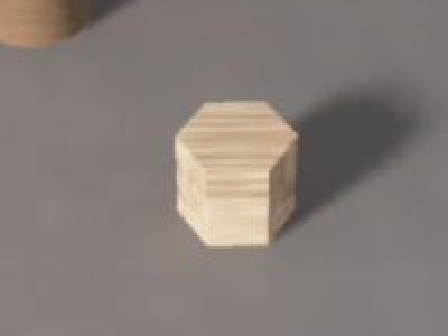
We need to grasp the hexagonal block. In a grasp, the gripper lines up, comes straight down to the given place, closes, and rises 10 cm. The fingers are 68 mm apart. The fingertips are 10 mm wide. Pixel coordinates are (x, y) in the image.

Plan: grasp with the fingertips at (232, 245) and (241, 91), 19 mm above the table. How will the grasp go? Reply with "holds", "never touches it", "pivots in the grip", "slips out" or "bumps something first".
holds
